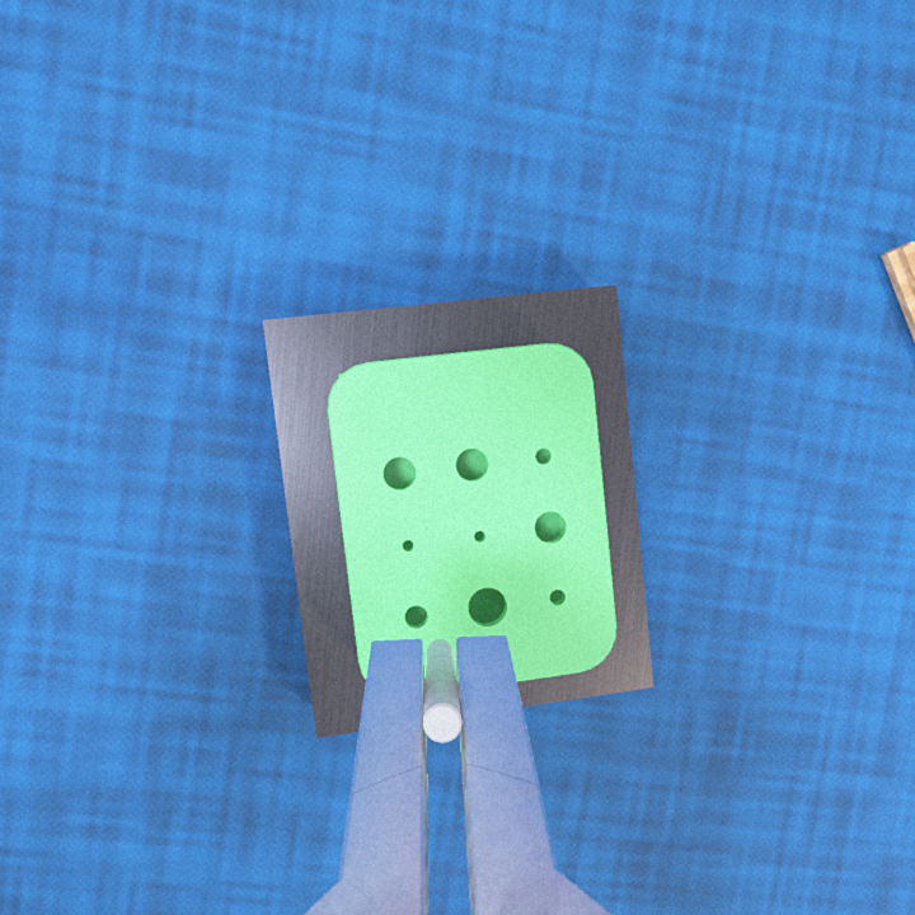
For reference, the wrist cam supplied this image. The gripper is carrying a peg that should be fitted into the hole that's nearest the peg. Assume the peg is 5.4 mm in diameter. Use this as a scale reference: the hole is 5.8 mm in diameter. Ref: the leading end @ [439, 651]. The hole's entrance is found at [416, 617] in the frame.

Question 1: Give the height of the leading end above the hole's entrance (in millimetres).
31.4 mm

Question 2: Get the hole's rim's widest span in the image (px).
24 px

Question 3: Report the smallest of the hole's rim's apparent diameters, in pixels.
23 px

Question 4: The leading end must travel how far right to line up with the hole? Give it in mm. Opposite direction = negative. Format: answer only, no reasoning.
-2.9

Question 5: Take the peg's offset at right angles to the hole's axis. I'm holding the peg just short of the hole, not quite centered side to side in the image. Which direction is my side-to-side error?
Rightward.

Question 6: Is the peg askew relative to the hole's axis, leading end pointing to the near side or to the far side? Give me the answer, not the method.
Far side

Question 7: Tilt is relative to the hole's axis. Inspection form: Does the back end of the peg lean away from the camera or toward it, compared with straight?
The back end leans 8.5° toward the camera.

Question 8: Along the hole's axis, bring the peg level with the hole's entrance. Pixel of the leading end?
[427, 612]

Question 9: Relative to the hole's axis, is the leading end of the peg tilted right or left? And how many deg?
Right, 2.9°

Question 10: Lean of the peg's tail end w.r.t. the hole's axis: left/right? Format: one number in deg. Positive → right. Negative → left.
-2.9
